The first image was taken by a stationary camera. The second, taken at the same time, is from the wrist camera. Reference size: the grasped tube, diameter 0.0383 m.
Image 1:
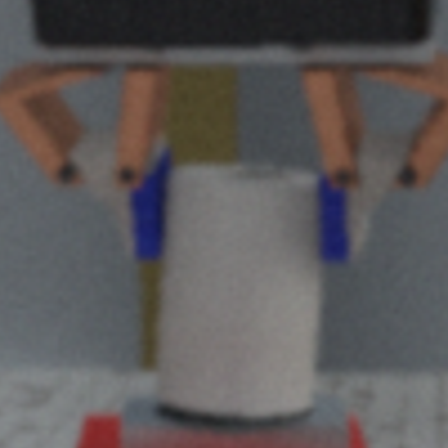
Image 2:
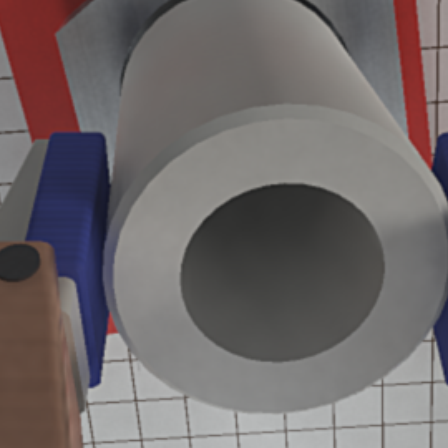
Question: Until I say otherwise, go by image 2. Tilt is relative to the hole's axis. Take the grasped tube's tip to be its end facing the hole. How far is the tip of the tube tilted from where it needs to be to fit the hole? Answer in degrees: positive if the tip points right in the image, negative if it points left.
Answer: -4°

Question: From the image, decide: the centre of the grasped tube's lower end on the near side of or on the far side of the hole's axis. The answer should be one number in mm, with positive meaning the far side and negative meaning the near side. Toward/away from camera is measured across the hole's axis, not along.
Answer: 0

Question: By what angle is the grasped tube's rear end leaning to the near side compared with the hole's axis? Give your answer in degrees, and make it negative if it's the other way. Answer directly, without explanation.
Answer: 0
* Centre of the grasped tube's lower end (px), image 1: x=233, y=398
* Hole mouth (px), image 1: x=233, y=409
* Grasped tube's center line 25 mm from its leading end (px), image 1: x=240, y=297
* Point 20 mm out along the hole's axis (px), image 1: x=233, y=329
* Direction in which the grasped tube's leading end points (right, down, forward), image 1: [-0.06, 0.97, 0.22]
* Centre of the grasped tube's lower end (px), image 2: x=238, y=102
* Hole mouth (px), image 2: x=237, y=95
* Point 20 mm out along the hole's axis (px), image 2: x=239, y=140
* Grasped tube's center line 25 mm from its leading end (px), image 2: x=253, y=163
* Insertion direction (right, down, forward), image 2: [-0.01, -0.38, 0.93]
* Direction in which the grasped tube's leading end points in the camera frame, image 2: [-0.08, -0.38, 0.92]
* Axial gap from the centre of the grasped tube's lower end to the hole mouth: 3 mm
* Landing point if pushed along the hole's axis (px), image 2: x=237, y=97
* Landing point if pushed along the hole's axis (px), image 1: x=233, y=409
